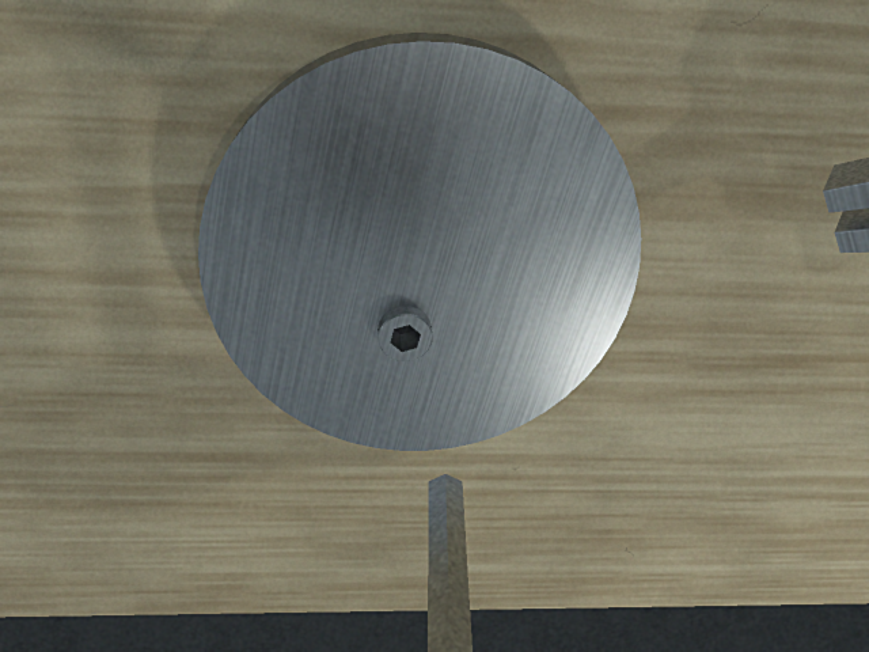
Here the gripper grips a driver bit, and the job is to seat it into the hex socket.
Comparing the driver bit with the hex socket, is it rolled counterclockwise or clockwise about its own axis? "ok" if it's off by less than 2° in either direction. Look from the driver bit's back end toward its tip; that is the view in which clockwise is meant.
counterclockwise
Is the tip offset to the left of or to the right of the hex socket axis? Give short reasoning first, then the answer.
Tip at [445, 487], hex socket at [405, 338]
Gap along the axis ≈ 59.1 mm
Pushed straight in, it lands at [427, 364]
Its miss has a component of 19.0 px right
Scale that way ≈ 3.16 px/mm
Offset = 19.0 / 3.16 = 6.0 mm
Answer: right
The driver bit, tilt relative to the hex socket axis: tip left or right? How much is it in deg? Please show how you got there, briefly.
Tip at [445, 487]
30 mm back along its center line: [447, 580]
If it were straight, that would be at [458, 581]
The difference has a component of 10.6 px left
At about 4.71 px/mm, that's 10.6 / 4.71 = 2.3 mm
Its back end leans asin(2.3 / 30) = 4° that way, so its tip points right
Answer: right, 4°
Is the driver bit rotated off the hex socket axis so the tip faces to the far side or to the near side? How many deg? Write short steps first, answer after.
If it were straight, the driver bit would be seen about 41° from end-on
It's seen about 40° from end-on
Its back end leans 41 - 40 = 1° to the near side, so its tip points to the far side
Answer: far side, 1°
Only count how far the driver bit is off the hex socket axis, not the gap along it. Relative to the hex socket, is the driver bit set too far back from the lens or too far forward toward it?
Too far back from the lens, 10.5 mm.
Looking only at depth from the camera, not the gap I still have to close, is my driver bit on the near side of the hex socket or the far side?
It's on the far side.
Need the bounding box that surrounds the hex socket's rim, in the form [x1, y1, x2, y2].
[390, 325, 420, 351]
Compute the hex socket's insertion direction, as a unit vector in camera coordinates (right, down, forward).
[-0.08, -0.45, 0.89]
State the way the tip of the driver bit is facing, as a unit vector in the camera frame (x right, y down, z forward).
[0.00, -0.44, 0.90]
